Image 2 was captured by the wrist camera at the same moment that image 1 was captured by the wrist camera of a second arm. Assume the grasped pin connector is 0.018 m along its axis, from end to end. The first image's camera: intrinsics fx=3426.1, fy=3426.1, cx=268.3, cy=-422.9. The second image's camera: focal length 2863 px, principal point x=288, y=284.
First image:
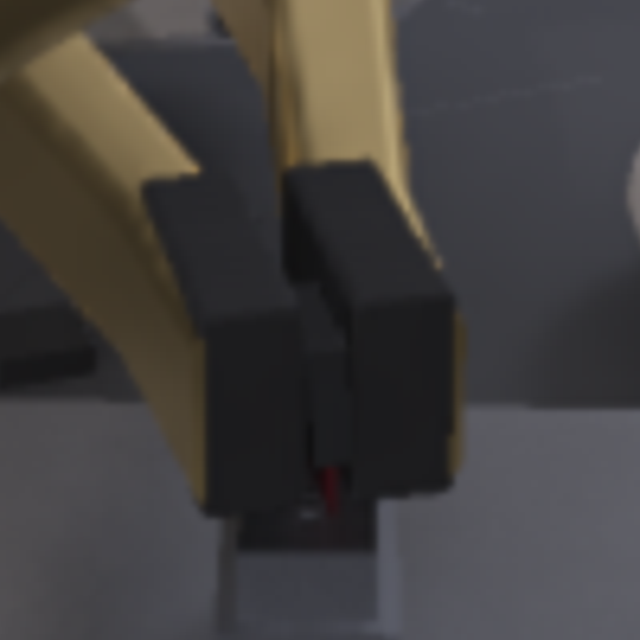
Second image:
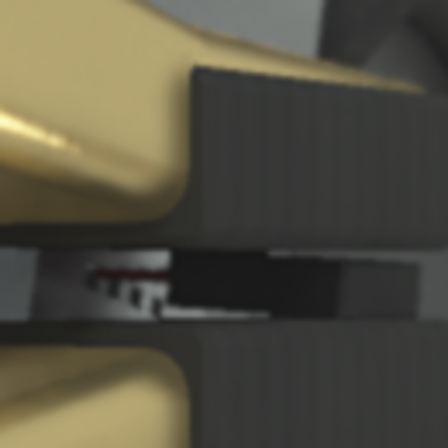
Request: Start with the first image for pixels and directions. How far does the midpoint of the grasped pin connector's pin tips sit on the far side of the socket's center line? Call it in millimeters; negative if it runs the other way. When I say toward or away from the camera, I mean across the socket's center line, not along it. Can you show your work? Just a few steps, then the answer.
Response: The first image: tip at x=322, y=488, socket at x=308, y=494
The second image: tip at x=130, y=273, socket at x=125, y=292
Let g be the gap along the axis, d the offset away from the first image's camera, and s the offset to the right in the first image
s ≈ 1.2 mm
In the first image it looks 0.5 mm out along the axis: 0.87 g + 0.5 d = 0.5
In the second image it looks 0.3 mm out along the axis: 0.84 g - 0.54 d + 0.12 s = 0.3
Solving: g = 0.4 mm, d = 0.3 mm
Answer: 0.3
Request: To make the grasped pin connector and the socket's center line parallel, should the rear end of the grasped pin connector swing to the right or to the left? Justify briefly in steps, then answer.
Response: Tip at x=322, y=488
10 mm back along its center line: x=317, y=391
If it were straight, that would be at x=322, y=387
The difference has a component of 5.4 px to the left
At about 11.28 px/mm, that's 5.4 / 11.28 = 0.5 mm
Its rear end leans asin(0.5 / 10) = 3° that way, so its tip points to the right
Answer: Right
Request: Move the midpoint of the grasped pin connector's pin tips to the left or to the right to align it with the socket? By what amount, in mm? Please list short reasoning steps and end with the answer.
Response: Tip at x=322, y=488, socket at x=308, y=494
Gap along the axis ≈ 0.4 mm
Pushed straight in, it lands at x=321, y=492
Its miss has a component of 13.0 px to the right
Scale that way ≈ 11.17 px/mm
Offset = 13.0 / 11.17 = 1.2 mm
Answer: 1.2 mm left
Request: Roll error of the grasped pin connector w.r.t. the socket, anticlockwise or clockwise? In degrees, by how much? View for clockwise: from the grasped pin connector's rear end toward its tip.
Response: 14° anticlockwise
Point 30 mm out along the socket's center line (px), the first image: x=311, y=185
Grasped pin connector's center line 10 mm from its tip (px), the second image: x=270, y=283
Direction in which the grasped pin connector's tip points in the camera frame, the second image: [-0.89, -0.06, 0.45]
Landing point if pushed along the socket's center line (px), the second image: x=124, y=273
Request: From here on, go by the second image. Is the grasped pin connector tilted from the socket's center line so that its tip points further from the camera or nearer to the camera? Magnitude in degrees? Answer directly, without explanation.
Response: 3° nearer
